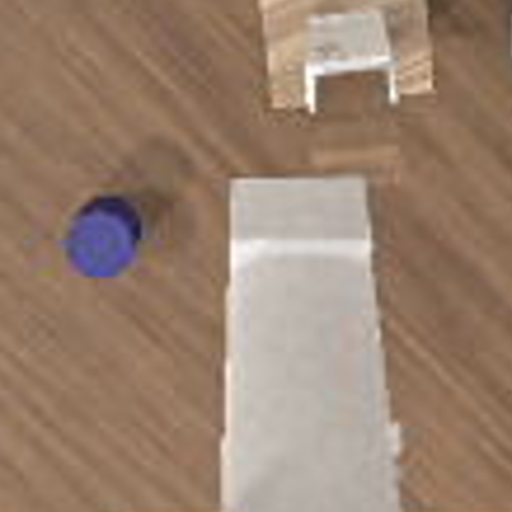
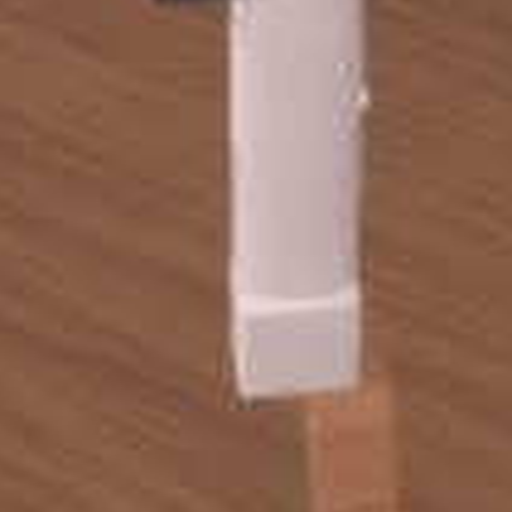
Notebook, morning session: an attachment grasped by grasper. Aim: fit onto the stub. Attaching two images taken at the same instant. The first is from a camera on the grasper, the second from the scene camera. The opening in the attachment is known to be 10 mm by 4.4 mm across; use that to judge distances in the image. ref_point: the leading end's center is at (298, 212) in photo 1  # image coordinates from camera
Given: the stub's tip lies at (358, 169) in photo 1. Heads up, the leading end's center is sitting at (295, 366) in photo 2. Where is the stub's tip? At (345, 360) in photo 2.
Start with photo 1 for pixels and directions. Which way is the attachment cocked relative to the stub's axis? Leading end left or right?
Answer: left

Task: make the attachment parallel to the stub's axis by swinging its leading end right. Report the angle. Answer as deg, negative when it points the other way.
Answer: 2

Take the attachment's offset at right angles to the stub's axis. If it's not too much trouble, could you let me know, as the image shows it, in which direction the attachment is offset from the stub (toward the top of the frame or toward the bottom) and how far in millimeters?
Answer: Toward the bottom of the frame, 4.1 mm

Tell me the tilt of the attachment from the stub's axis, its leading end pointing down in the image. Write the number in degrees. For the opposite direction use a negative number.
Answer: -13

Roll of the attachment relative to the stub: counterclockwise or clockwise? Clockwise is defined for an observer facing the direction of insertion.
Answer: clockwise

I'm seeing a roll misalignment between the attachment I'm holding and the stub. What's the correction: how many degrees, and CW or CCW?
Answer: 6° CCW

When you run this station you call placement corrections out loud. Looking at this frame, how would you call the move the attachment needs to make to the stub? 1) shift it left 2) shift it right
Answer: 2

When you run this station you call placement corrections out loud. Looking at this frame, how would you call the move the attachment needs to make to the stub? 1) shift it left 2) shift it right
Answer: 2
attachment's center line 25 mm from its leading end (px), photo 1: (303, 323)
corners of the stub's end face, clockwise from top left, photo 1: (321, 163), (393, 156), (394, 175), (323, 182)
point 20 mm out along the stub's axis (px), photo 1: (361, 206)
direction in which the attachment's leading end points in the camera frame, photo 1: [-0.03, -0.52, 0.86]
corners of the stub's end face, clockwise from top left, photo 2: (312, 361), (374, 349), (378, 359), (316, 371)
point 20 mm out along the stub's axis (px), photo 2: (336, 225)
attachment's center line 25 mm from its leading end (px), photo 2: (296, 227)
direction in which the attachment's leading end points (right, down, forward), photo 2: [-0.01, 0.72, 0.70]
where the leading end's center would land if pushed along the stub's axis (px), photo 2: (297, 387)
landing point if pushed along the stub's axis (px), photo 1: (298, 206)

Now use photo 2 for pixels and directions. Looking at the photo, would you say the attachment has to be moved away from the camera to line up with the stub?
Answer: Yes

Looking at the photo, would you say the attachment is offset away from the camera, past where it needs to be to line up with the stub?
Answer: No
